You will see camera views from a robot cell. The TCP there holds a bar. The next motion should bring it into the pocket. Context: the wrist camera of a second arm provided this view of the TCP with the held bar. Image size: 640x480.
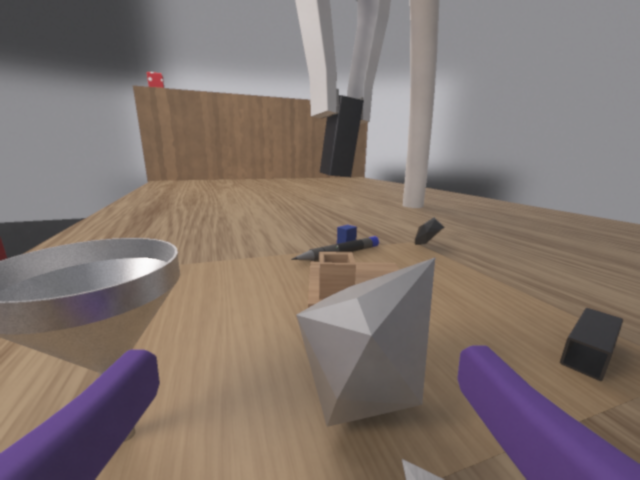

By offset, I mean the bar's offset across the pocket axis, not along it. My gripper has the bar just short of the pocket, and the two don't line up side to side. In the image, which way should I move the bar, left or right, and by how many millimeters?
Right, 3.9 mm
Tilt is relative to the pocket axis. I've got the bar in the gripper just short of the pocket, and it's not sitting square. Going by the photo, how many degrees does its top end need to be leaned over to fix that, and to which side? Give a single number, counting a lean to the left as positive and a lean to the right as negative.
7°
